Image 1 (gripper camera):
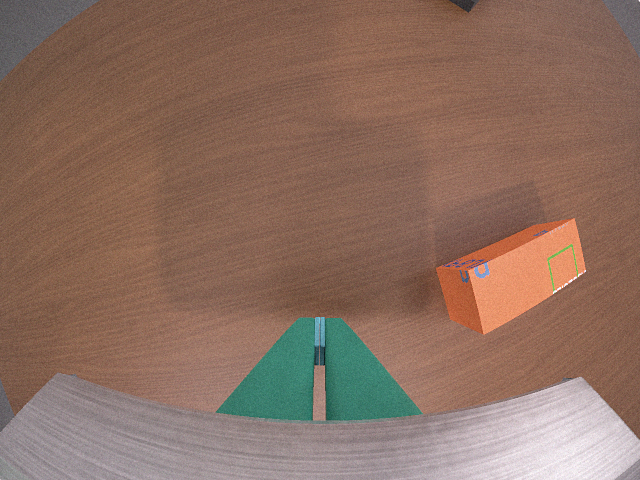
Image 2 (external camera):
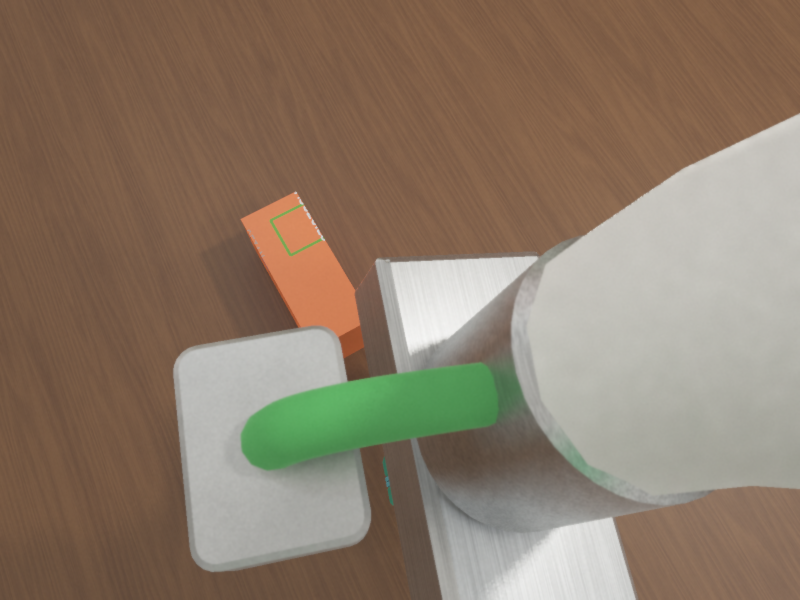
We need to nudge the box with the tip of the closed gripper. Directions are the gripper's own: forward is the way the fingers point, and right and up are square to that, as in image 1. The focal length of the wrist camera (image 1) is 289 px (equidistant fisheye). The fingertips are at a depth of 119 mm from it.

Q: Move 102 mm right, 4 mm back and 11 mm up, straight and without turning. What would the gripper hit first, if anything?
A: The box

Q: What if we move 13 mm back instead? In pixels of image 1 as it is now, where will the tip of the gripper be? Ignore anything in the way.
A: [319, 344]
